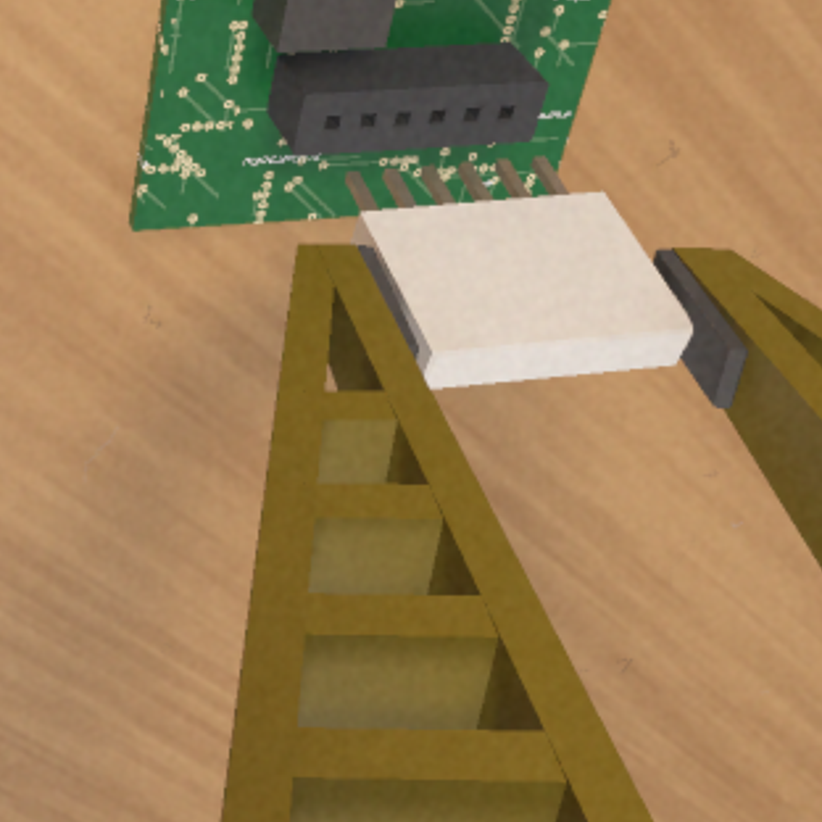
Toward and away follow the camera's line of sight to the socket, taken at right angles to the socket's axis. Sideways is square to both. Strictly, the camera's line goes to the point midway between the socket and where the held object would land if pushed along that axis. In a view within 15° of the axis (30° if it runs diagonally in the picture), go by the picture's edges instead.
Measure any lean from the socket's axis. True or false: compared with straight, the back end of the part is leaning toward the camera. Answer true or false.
false
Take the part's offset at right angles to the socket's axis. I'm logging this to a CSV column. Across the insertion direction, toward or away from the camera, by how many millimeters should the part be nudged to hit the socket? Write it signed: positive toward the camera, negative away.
-3.0
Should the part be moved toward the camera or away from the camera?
away from the camera
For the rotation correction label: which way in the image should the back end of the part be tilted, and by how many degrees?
Right, 5°
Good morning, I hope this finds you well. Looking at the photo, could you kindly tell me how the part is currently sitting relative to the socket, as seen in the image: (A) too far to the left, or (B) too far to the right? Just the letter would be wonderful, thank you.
A
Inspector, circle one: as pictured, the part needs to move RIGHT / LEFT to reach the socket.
Right
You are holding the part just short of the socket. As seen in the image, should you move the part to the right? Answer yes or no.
Yes
